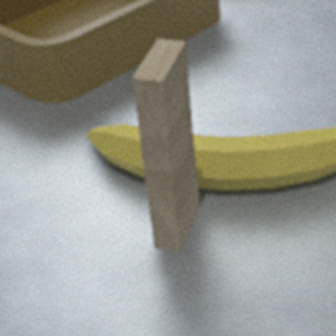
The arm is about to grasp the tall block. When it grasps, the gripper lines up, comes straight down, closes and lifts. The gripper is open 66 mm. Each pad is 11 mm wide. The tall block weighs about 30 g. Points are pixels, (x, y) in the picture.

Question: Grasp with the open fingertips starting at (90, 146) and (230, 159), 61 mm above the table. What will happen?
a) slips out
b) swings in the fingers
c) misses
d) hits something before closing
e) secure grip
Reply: e
